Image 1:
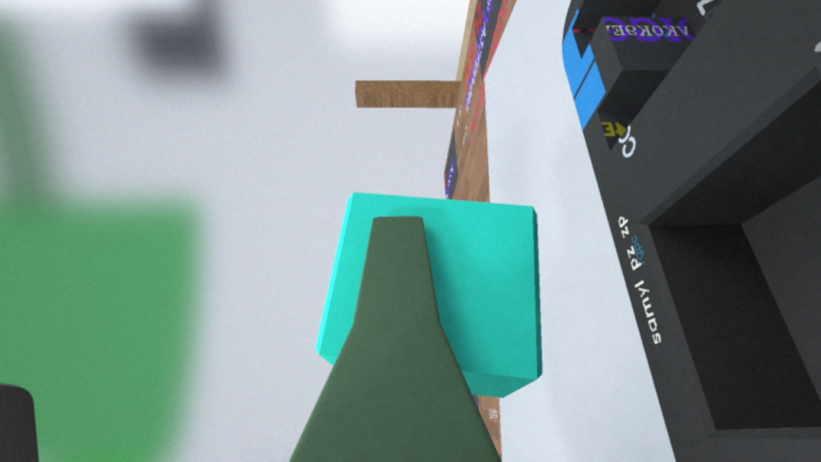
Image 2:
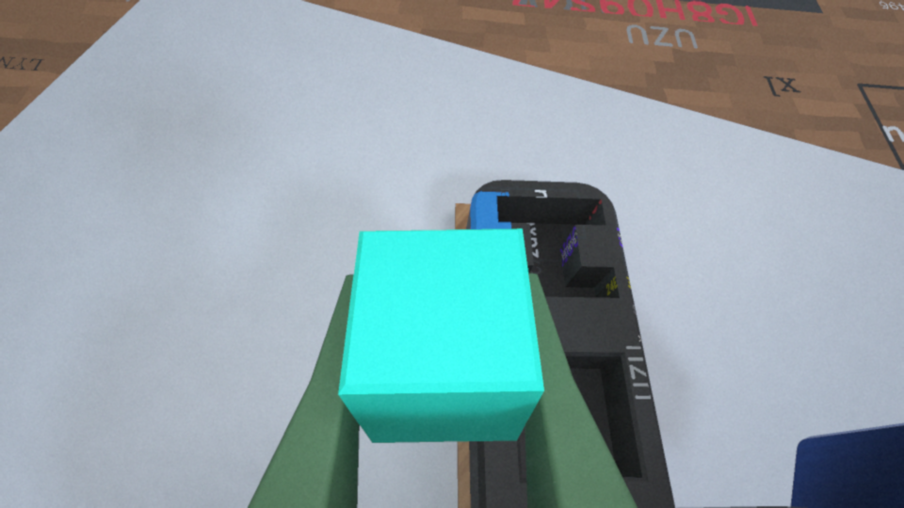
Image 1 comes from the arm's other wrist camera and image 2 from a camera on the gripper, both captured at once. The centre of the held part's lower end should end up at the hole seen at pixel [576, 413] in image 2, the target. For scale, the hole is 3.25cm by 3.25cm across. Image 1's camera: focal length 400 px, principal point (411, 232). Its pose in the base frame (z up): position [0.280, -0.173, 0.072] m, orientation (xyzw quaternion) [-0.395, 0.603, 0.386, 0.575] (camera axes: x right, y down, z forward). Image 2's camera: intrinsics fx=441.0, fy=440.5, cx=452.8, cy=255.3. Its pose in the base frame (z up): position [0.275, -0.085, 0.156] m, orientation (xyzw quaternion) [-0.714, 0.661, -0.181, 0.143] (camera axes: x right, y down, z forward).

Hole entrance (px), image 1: (753, 280)
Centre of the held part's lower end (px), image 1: (522, 310)
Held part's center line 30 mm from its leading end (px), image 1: (383, 296)
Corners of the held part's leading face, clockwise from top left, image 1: (537, 214), (542, 373), (509, 392), (509, 271)
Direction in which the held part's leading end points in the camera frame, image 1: [0.99, 0.09, -0.08]
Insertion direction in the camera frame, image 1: [1.00, -0.01, 0.04]
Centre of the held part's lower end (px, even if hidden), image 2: (444, 373)
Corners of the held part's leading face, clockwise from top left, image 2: (387, 319), (500, 317), (510, 436), (378, 438)
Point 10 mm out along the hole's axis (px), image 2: (588, 408)
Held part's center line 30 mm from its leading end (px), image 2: (441, 319)
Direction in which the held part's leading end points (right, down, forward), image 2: [0.00, 0.57, 0.82]
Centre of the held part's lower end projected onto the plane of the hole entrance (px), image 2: (441, 385)
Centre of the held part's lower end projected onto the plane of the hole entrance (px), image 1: (600, 309)
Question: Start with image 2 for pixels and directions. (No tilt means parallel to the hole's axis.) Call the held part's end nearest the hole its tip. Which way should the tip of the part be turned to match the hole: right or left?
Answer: Left
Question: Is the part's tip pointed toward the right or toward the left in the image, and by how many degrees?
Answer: Toward the right, 4°
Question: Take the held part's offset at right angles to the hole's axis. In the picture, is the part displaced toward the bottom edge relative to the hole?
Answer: No
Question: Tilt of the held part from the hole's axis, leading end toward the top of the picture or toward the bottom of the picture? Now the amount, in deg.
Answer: Down, 8°
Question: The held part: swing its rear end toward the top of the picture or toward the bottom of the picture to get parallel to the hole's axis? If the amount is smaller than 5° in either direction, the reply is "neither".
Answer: Down
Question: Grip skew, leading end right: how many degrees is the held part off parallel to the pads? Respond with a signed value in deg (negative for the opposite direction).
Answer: +1
